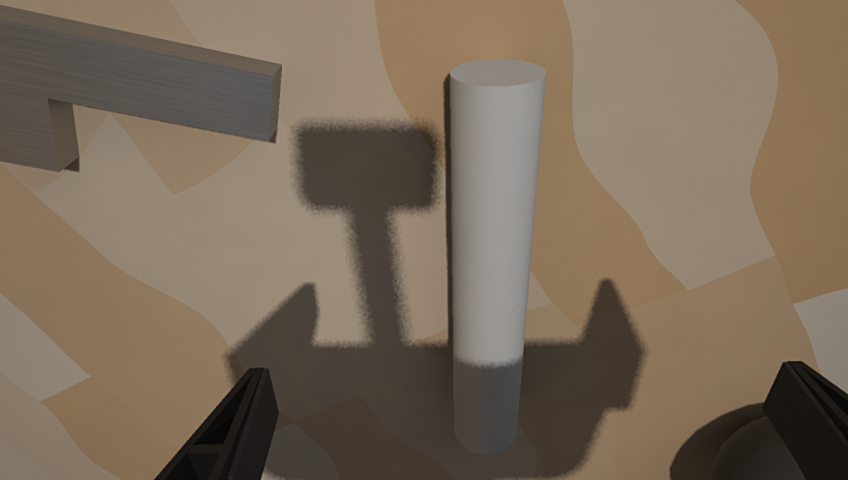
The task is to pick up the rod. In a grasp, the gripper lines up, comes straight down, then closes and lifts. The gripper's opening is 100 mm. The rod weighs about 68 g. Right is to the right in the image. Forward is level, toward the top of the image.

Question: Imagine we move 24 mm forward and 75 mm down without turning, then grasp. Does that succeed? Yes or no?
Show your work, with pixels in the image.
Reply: Open fingertips: (320, 136) and (662, 130)
Their height above the table: 9 mm
Way in: clear.
The fingers overlap it by 16 mm from their tips.
Width at the pads: 25 mm
Once gripped, the pads press on it head-on.
Weight: about 68 g
Center of mass: (490, 287), 54 mm horizontally from the middle of where it's gripped
The pads can hold that.
Answer: Yes

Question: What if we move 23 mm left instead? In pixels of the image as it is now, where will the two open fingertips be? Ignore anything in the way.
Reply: (159, 389) and (656, 383)

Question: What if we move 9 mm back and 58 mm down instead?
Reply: (322, 262) and (658, 257)
